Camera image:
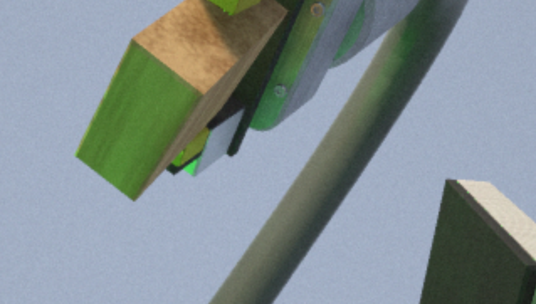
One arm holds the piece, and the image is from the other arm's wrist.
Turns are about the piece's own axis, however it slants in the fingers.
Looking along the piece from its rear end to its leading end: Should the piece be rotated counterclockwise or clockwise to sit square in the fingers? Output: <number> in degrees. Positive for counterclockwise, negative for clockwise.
-11
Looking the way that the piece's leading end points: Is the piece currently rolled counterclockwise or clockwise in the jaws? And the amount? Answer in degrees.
11 degrees counterclockwise
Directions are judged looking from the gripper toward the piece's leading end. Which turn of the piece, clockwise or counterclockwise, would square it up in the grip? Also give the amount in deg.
11 degrees clockwise
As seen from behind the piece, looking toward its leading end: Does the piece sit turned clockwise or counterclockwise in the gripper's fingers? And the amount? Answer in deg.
11 degrees counterclockwise
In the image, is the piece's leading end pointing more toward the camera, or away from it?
Toward
